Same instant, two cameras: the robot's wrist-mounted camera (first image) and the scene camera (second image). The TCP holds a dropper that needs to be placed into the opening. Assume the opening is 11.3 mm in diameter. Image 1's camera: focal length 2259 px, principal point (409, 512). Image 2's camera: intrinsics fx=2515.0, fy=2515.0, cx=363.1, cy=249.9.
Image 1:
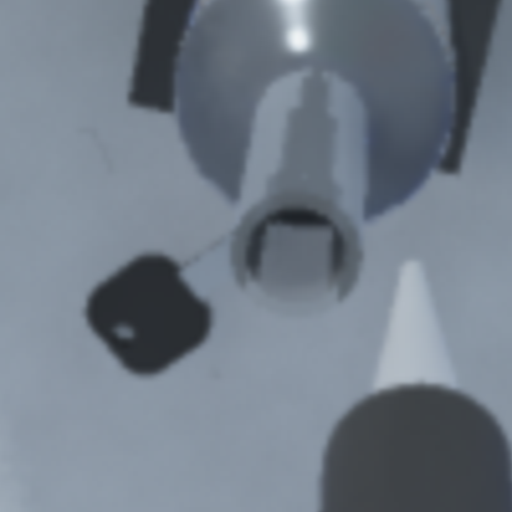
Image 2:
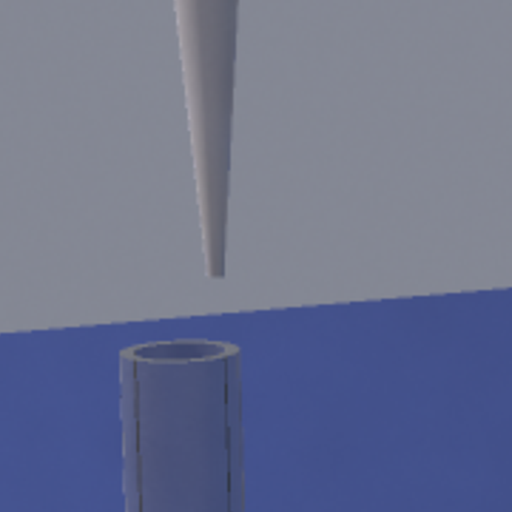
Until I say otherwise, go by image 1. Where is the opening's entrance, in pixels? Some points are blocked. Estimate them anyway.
(296, 255)

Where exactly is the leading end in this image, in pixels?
(412, 269)

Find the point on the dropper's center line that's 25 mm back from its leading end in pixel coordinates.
(414, 354)

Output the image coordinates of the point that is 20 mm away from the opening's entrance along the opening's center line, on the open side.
(289, 319)

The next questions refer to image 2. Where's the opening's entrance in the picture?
(179, 351)

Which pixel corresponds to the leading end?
(215, 276)

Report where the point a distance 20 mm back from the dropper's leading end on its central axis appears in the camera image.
(210, 119)

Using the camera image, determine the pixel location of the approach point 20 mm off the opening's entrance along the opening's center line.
(173, 188)

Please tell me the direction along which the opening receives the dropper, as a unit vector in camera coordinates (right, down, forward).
[0.02, 0.99, 0.14]

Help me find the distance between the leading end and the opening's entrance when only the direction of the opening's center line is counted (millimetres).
7.2

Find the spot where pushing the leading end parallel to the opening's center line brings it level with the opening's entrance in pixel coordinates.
(217, 332)

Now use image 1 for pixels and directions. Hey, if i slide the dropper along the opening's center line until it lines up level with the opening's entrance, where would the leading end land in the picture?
(412, 248)

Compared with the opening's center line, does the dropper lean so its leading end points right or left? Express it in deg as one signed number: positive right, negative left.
0

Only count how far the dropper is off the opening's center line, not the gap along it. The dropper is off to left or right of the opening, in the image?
Right

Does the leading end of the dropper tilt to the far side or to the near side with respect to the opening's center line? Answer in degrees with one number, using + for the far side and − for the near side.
0

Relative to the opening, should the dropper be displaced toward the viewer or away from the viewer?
Away from the viewer

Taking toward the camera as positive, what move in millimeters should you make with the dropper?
-1.5 mm

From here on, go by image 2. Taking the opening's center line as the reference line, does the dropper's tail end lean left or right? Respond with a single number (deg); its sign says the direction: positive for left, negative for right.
0

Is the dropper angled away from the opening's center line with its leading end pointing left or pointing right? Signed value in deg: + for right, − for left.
0
